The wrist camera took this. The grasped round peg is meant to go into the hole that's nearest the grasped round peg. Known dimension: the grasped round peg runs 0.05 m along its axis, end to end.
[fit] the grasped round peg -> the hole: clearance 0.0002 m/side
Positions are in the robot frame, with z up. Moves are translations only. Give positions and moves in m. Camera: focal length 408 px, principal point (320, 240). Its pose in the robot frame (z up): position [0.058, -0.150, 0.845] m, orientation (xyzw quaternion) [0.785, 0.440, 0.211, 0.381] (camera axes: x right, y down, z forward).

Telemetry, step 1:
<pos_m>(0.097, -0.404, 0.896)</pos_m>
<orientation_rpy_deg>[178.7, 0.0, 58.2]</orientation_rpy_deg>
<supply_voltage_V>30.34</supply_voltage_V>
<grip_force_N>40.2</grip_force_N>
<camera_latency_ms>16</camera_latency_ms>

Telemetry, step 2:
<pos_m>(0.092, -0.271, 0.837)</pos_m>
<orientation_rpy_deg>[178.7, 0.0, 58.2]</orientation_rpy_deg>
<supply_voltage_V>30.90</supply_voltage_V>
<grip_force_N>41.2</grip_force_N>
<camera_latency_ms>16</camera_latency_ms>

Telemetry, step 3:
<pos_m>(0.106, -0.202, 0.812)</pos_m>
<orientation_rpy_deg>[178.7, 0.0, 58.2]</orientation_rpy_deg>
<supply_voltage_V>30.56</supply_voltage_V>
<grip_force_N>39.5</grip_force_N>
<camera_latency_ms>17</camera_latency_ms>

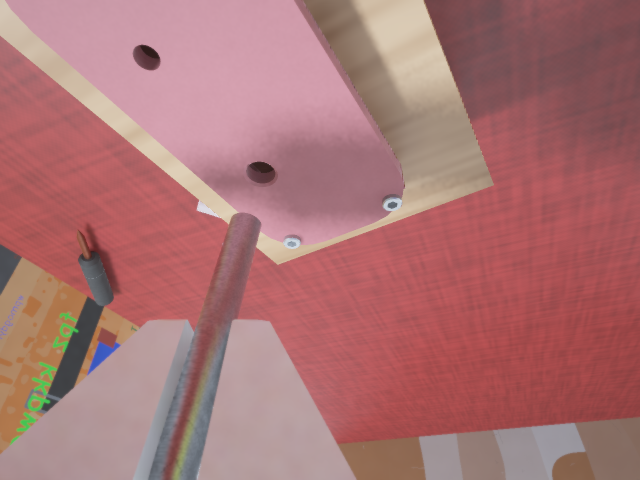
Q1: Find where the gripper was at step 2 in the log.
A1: (0.092, -0.271, 0.837)
